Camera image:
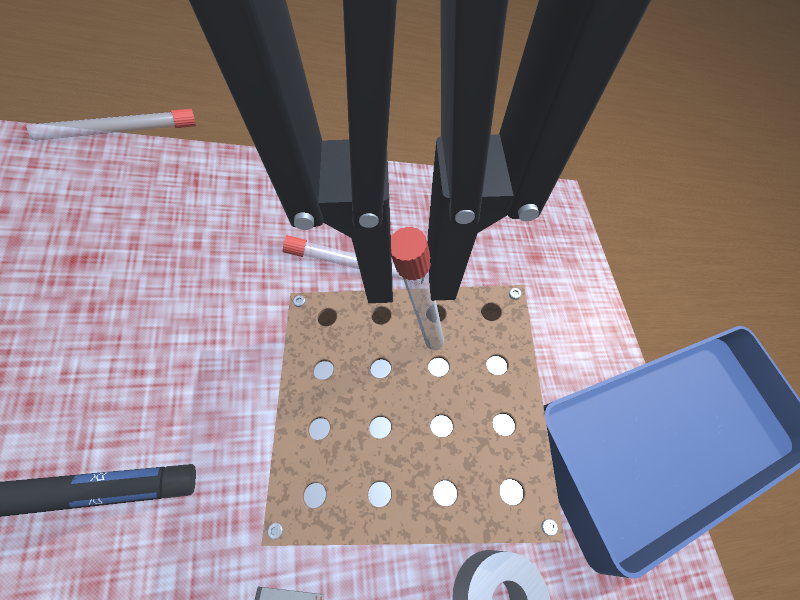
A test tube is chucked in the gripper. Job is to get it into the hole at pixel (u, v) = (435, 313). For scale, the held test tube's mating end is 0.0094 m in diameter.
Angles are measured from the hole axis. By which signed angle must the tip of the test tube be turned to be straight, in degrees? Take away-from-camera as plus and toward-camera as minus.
-4°

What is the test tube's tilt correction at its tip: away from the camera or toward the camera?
The tip needs 4° toward the camera.

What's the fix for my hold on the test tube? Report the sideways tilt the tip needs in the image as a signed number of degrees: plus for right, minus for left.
-6°

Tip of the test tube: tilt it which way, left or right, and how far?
6° to the left

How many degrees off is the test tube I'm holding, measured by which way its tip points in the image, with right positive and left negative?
6°

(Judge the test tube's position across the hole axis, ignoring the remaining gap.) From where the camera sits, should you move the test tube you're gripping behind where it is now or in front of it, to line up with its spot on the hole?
Behind

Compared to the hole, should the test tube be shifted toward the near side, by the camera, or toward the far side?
Toward the far side, 16.0 mm.

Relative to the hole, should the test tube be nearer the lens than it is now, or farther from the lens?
Farther
